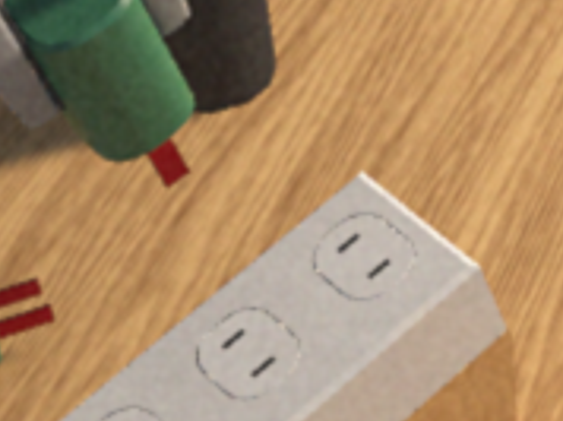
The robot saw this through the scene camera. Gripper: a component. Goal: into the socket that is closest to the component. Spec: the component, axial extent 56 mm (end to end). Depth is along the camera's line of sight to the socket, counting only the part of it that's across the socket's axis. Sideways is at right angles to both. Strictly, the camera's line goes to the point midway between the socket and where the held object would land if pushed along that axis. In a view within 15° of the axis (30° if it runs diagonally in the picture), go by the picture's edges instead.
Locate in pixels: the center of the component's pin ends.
(163, 165)

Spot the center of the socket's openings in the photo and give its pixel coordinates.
(248, 353)

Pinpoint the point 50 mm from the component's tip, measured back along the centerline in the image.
(74, 14)

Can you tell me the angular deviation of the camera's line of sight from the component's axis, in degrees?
45 degrees

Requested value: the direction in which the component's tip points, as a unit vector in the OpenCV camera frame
[0.16, 0.62, 0.76]

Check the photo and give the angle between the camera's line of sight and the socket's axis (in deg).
40 degrees

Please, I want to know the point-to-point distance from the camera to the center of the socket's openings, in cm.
56.0 cm

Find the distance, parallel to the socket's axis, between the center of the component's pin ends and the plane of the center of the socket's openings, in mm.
68.9 mm

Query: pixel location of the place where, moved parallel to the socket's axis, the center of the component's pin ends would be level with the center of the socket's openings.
(265, 337)

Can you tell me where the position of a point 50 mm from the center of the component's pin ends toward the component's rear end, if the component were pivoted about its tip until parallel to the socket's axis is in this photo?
(74, 15)

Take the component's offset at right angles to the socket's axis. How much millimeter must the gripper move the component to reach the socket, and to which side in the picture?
5.3 mm to the left

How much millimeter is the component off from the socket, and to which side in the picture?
5.3 mm to the right

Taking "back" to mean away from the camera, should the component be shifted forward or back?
forward

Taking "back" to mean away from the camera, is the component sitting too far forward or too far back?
too far back

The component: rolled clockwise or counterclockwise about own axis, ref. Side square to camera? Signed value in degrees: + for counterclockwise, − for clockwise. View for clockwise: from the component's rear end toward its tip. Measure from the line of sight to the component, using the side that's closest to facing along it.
11

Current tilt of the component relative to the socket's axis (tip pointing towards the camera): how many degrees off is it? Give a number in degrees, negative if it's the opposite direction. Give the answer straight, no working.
0

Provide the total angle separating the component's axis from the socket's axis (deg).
0 degrees
